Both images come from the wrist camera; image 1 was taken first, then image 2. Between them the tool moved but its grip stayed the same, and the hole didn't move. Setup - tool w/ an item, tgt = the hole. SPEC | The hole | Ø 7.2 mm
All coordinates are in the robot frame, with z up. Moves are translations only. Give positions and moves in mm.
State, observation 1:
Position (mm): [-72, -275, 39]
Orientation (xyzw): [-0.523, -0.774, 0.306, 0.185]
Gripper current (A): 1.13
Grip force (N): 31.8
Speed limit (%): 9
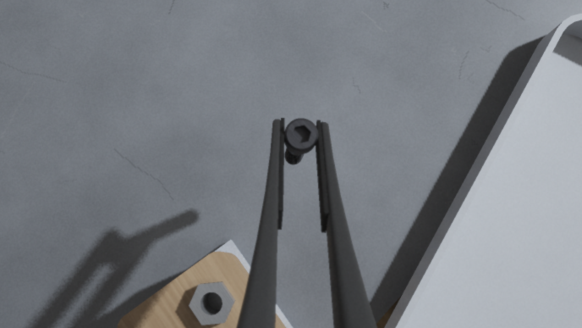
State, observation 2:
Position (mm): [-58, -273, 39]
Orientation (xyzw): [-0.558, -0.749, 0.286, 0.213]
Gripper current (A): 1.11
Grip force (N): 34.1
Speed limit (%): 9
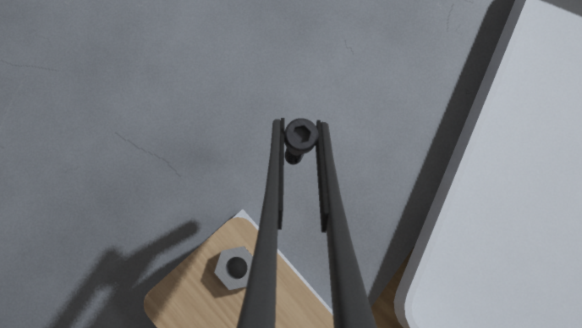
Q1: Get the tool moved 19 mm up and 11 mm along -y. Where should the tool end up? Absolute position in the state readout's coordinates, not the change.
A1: [-58, -284, 58]
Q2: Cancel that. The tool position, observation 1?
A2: [-72, -275, 39]
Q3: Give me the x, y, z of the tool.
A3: [-58, -273, 39]
